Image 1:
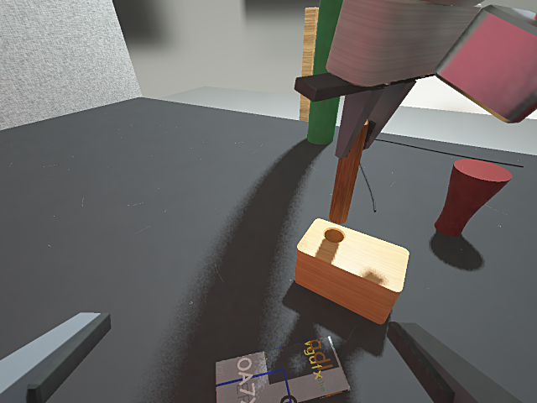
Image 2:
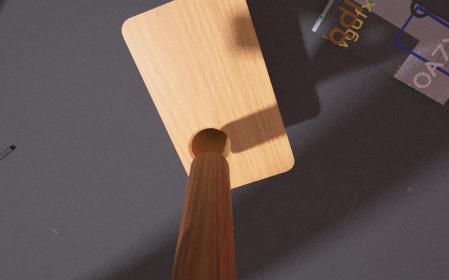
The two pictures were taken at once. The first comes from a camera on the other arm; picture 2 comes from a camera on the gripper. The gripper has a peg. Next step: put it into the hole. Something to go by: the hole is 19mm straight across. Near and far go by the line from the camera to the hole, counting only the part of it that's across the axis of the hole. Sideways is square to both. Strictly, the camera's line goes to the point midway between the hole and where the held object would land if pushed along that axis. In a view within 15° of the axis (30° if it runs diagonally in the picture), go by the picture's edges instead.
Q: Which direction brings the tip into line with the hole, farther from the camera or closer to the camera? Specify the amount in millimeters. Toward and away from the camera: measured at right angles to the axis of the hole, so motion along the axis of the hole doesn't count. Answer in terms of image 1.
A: Farther, 0.1 mm

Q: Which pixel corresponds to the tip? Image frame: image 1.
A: (337, 218)

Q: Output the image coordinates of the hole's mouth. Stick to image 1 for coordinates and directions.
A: (334, 234)

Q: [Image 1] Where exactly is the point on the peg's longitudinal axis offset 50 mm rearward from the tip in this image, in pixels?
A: (347, 170)

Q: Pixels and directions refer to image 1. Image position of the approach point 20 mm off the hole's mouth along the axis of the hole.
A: (337, 219)

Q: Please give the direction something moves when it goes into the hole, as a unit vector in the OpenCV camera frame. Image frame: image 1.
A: [0.02, 0.81, 0.59]

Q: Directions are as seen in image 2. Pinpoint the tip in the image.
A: (209, 169)

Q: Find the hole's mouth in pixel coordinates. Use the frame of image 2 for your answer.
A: (211, 147)

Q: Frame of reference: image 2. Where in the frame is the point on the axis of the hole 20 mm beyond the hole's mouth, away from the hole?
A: (210, 167)

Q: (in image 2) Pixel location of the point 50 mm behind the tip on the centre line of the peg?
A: (205, 258)

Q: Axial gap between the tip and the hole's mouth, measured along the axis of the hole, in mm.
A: 21.5 mm

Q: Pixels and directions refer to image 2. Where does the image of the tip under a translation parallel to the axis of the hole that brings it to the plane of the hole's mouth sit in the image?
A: (211, 147)

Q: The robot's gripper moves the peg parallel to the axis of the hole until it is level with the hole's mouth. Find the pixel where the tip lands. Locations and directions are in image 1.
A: (334, 234)

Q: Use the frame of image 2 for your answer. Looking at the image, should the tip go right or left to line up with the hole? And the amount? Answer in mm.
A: Right, 0.1 mm
